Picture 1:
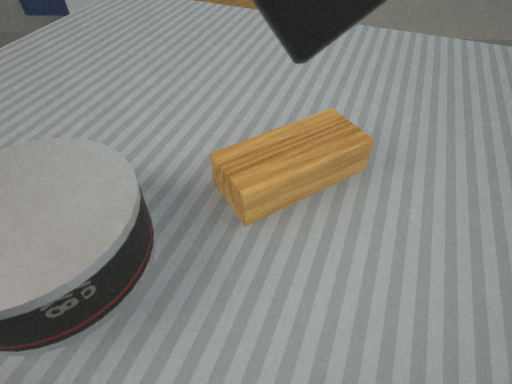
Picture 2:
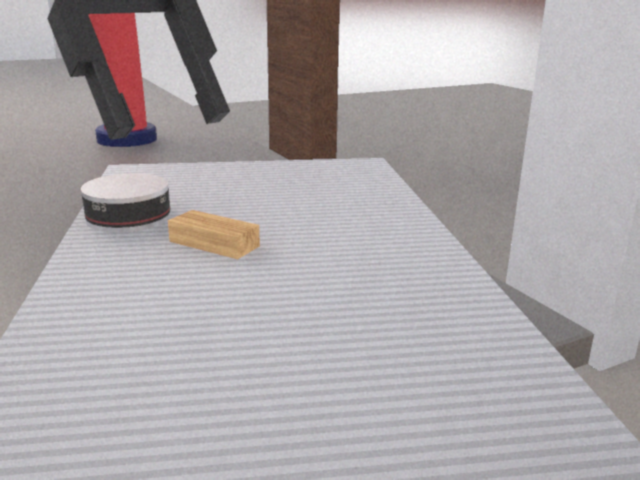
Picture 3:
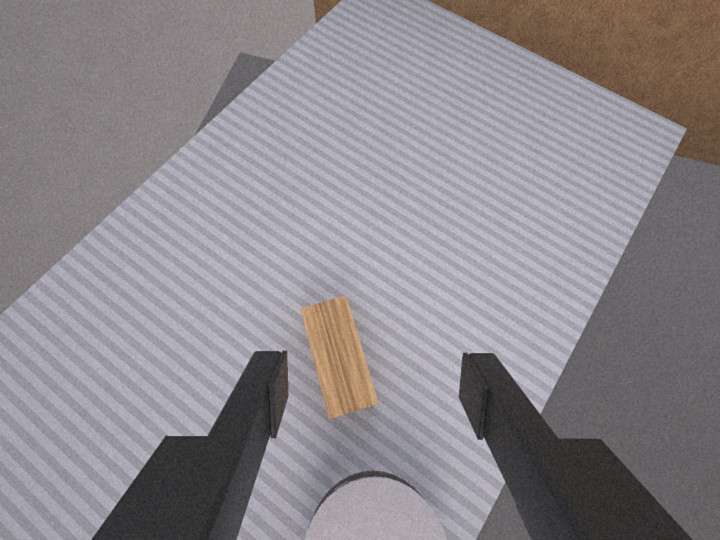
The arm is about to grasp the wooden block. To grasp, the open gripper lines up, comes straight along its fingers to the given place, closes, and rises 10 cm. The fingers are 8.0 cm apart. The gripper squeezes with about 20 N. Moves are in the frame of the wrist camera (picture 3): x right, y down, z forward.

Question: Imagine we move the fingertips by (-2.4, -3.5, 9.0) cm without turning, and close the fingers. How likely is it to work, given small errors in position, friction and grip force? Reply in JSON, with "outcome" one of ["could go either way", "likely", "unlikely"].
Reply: {"outcome": "unlikely"}

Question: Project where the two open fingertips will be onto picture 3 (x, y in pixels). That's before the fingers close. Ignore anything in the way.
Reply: (277, 288) and (392, 290)

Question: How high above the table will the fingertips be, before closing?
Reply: 3.9 cm
